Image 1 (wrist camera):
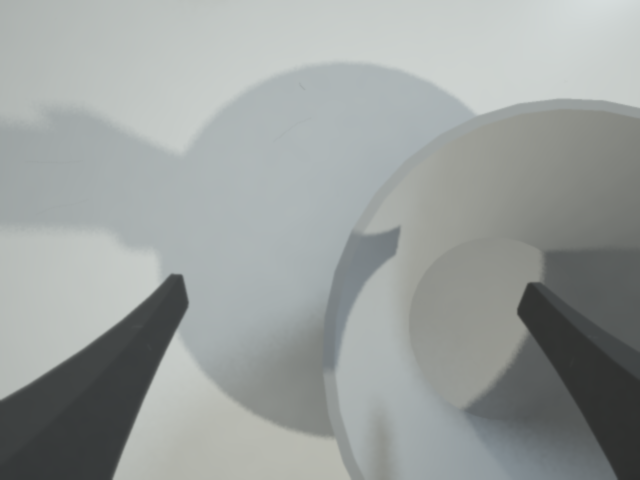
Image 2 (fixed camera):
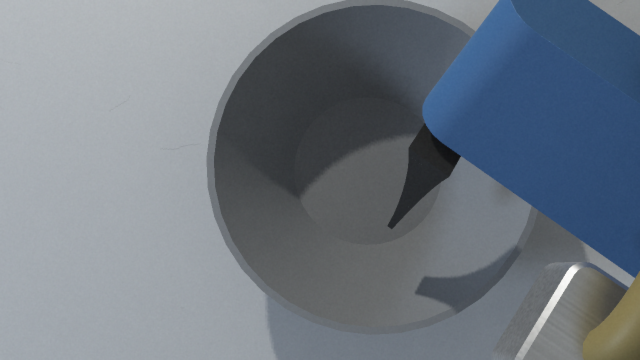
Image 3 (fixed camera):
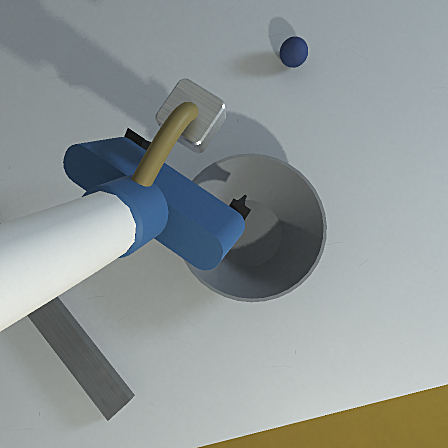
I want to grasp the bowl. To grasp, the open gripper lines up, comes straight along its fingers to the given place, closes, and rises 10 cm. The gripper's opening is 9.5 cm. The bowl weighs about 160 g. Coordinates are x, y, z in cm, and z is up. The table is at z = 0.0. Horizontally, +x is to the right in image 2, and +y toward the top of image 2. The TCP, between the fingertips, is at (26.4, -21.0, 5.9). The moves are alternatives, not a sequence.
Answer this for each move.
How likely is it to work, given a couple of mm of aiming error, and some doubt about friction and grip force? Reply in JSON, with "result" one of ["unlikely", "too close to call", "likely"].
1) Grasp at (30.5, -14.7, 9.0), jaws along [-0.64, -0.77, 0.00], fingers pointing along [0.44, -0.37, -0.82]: {"result": "unlikely"}
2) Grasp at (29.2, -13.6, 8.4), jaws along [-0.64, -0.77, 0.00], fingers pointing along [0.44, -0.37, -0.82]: {"result": "unlikely"}
